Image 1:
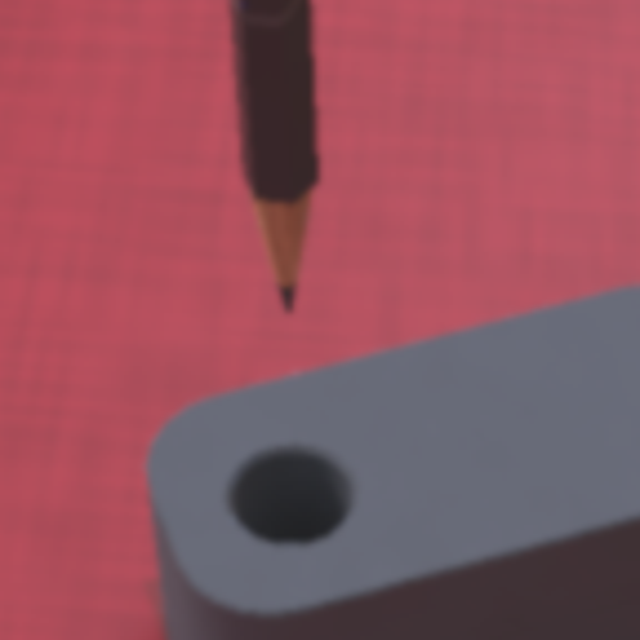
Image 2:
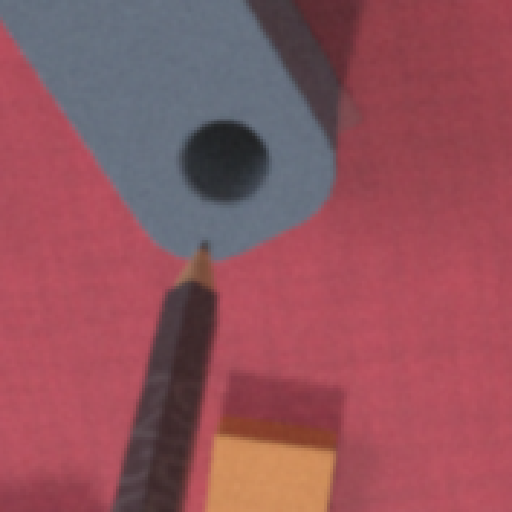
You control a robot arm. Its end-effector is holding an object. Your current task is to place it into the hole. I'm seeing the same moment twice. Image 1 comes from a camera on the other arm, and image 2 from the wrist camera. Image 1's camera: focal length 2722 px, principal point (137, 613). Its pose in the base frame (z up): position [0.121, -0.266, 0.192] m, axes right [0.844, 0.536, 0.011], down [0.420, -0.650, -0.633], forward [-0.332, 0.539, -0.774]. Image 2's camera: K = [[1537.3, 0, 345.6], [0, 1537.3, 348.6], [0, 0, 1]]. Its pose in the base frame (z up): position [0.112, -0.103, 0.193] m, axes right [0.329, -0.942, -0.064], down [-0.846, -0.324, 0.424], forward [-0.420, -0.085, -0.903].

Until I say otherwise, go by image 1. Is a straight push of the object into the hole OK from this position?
Yes. It's lined up and straight, so guide it straight in.

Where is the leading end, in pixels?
(288, 310)

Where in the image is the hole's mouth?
(292, 494)

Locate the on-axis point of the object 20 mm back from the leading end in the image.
(279, 156)

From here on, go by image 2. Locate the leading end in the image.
(205, 242)

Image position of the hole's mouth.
(226, 162)

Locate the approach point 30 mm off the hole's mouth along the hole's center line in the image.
(206, 255)

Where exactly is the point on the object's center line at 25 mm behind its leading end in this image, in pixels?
(185, 337)

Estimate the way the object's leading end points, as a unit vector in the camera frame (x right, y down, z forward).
[0.02, -0.50, 0.86]

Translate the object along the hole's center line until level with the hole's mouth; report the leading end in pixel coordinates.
(223, 158)

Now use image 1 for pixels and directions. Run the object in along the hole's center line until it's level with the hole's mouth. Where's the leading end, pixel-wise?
(299, 493)
